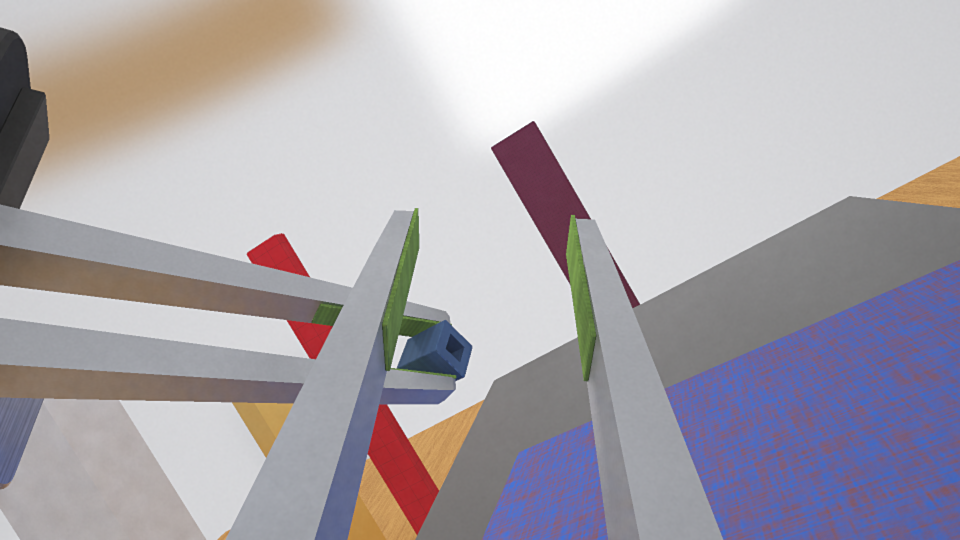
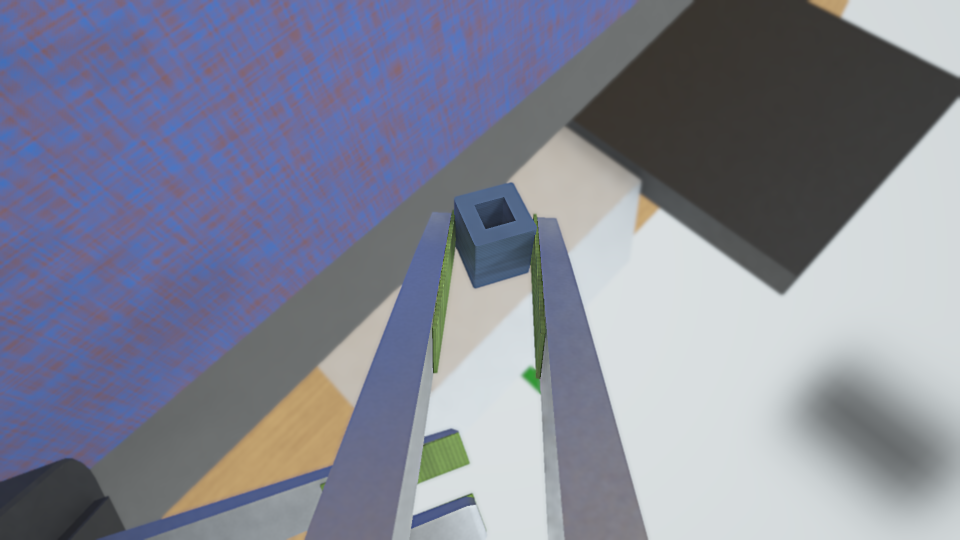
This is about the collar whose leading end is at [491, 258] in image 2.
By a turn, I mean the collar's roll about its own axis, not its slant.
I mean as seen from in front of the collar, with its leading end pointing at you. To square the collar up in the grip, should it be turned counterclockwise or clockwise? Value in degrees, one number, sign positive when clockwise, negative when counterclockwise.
-23

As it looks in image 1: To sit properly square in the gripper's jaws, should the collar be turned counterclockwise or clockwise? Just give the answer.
counterclockwise

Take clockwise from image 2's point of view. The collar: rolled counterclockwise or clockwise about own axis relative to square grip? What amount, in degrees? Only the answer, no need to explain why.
23° counterclockwise
